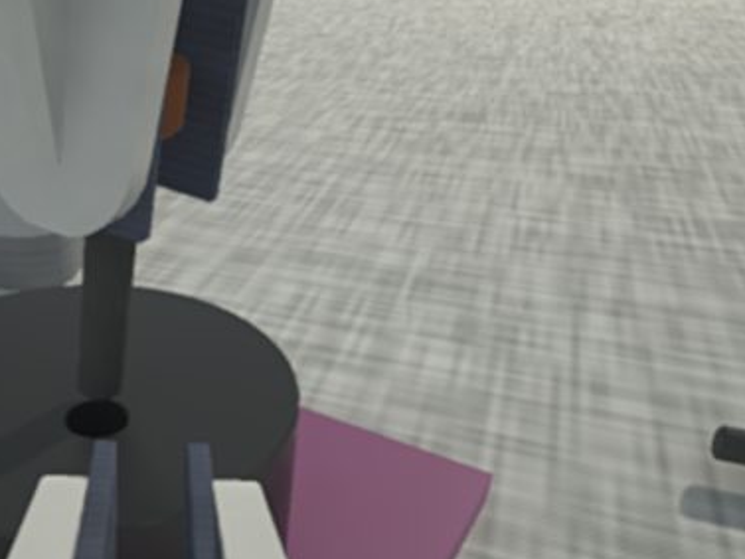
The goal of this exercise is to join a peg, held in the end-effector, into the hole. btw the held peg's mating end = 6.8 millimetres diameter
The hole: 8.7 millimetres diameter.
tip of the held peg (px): [99, 388]
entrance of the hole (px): [97, 417]
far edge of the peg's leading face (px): [98, 377]
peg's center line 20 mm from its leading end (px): [108, 263]
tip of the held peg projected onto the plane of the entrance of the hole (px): [100, 400]
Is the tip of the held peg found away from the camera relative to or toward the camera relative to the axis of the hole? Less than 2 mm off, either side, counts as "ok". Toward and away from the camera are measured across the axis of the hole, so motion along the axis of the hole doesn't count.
away
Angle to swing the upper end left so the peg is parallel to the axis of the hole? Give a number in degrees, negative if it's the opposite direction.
+6
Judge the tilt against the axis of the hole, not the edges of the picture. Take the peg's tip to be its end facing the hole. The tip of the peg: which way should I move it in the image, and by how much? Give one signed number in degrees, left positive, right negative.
-6°
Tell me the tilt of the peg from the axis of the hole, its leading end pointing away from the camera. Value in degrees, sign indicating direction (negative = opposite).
+2
